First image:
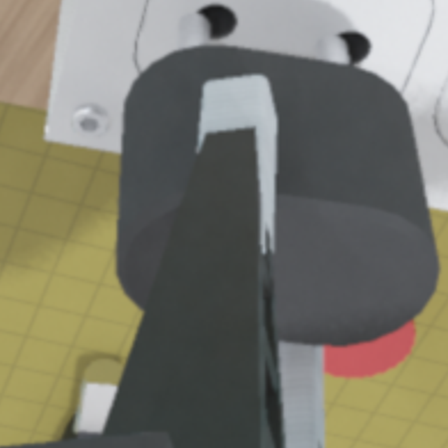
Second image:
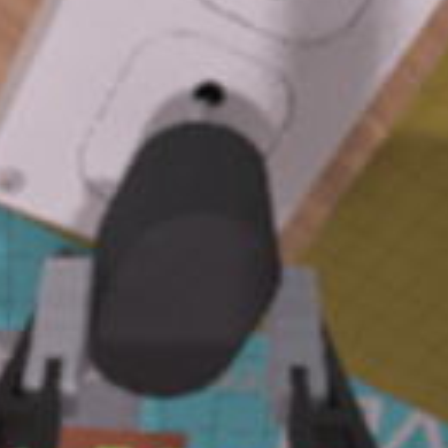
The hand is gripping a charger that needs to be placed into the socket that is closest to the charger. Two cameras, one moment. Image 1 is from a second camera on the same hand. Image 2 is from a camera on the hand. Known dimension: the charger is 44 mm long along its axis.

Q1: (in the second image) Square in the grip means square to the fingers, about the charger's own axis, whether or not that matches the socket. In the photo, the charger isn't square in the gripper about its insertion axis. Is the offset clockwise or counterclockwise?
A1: Clockwise
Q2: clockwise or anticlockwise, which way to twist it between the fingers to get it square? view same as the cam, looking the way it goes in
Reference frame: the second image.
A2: anticlockwise
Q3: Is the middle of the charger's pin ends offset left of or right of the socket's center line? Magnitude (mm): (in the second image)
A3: Left, 1.2 mm
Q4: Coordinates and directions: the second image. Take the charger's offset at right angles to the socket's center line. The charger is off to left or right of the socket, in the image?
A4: Left
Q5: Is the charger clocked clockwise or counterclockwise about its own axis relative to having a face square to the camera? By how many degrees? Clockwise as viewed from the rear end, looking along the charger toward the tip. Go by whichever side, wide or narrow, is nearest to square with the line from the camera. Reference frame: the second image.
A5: Clockwise, 26.1°
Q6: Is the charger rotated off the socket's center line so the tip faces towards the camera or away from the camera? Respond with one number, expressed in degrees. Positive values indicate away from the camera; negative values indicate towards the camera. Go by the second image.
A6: 0.2
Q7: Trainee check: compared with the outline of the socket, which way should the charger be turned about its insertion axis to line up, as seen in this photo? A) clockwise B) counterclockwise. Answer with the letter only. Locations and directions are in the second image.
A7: A
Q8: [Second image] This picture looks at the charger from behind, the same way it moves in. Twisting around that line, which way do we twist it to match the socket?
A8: Clockwise.
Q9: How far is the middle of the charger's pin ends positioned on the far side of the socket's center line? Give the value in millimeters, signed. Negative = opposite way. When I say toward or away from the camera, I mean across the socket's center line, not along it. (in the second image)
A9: 2.7
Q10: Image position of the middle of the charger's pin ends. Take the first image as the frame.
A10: [262, 35]
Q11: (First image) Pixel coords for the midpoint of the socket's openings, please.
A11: [283, 35]
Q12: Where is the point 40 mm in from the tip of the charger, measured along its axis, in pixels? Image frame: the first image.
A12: [277, 250]
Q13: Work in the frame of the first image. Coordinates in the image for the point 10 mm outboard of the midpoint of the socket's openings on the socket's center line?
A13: [287, 81]
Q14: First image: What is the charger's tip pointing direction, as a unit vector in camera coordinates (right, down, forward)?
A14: [-0.04, -0.60, 0.80]
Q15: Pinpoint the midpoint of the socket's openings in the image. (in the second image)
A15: [184, 136]
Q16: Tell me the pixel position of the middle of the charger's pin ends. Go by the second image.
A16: [178, 151]
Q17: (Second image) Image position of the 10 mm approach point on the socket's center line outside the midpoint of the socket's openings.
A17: [185, 167]
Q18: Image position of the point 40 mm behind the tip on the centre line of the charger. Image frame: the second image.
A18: [181, 297]
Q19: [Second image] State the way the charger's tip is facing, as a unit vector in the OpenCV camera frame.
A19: [-0.01, -0.53, 0.85]
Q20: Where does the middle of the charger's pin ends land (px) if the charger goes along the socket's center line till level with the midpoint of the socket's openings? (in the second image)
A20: [178, 149]
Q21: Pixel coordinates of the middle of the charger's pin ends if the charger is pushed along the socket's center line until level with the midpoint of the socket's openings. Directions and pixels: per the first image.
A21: [261, 32]
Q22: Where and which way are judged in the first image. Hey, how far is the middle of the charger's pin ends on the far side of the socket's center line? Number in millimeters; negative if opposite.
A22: -0.7
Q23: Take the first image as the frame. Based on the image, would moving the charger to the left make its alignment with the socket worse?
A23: Yes
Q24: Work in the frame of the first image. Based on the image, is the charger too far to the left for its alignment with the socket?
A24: Yes
